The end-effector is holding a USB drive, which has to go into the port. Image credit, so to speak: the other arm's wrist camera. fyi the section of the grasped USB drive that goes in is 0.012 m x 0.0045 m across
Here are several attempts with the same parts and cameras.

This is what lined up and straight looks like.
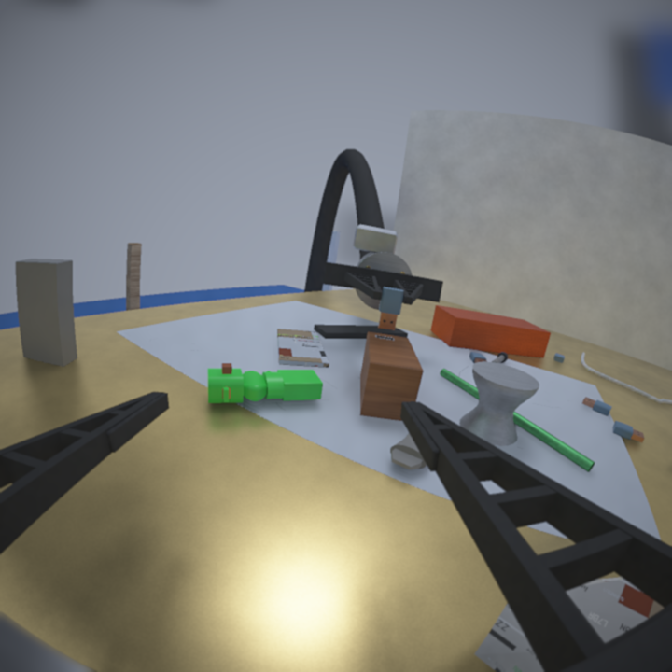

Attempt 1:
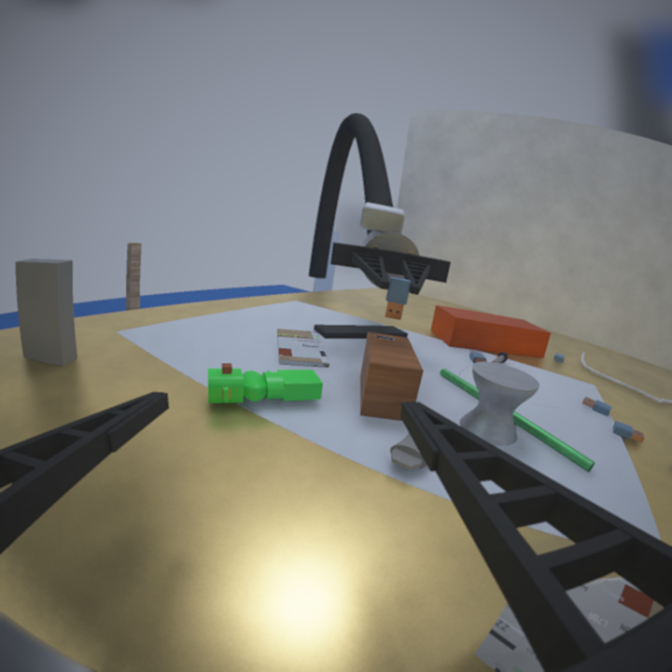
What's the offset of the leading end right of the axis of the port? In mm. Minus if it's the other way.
3

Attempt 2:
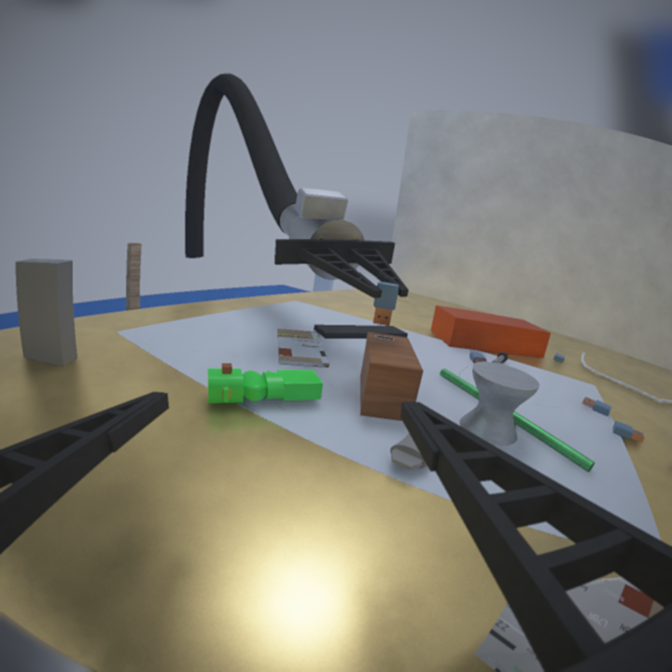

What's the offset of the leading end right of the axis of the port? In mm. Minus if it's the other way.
-4

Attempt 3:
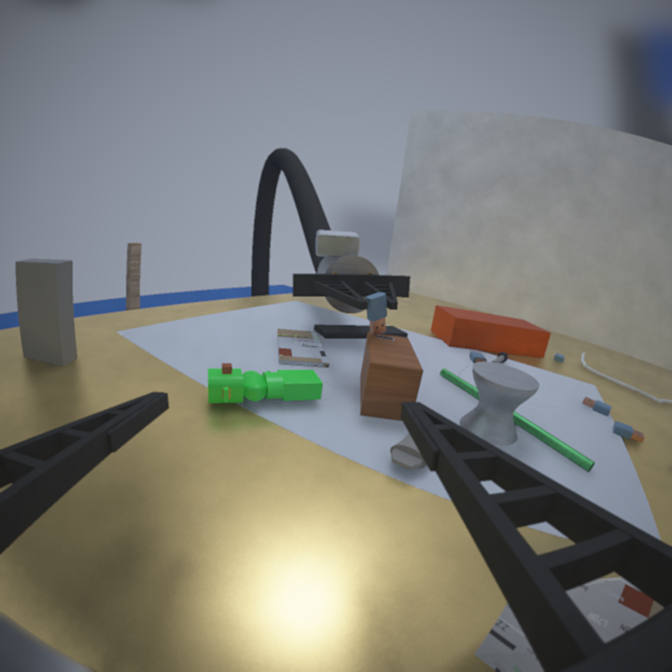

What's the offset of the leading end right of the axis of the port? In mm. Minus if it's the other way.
-5

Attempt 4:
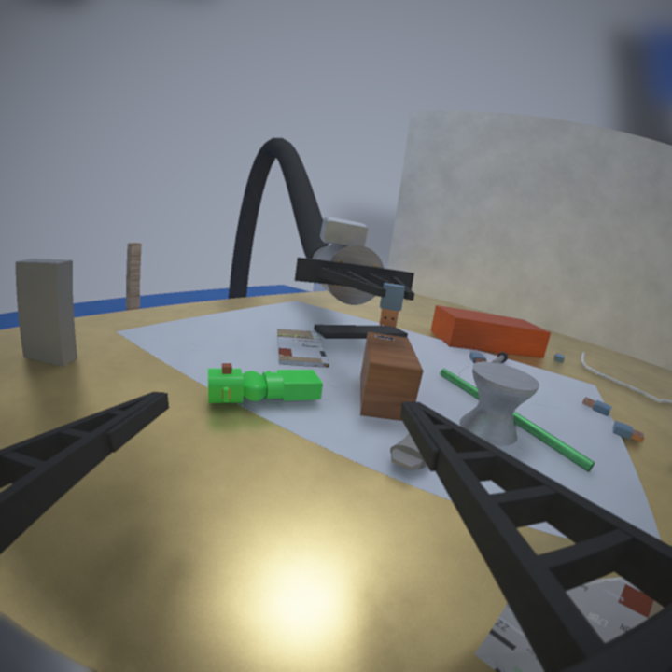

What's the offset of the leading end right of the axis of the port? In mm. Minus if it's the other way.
0

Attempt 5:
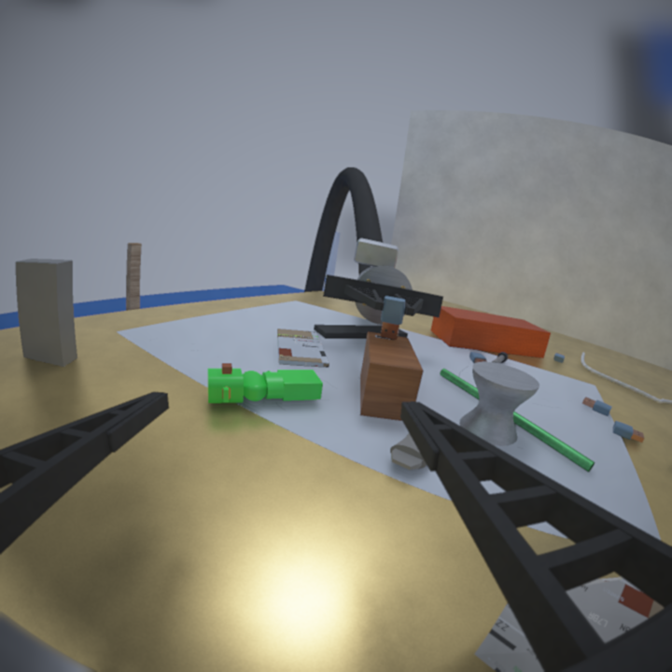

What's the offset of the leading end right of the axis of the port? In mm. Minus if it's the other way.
3

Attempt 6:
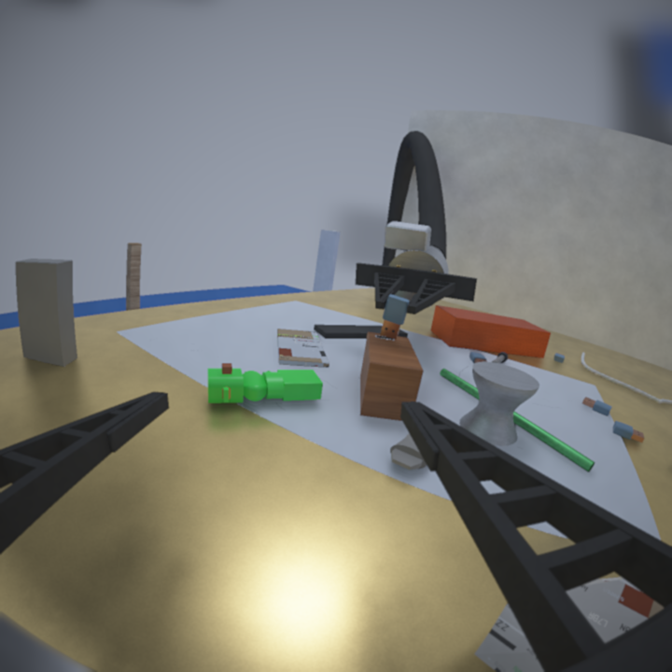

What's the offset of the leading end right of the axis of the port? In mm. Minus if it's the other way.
2
